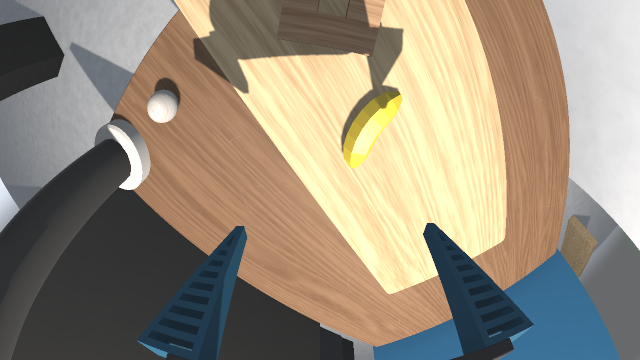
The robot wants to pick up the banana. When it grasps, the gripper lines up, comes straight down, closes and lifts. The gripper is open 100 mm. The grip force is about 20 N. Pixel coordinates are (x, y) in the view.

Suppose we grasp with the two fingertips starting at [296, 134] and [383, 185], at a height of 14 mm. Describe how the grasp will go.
A finger catches its edge, and pushes it aside.
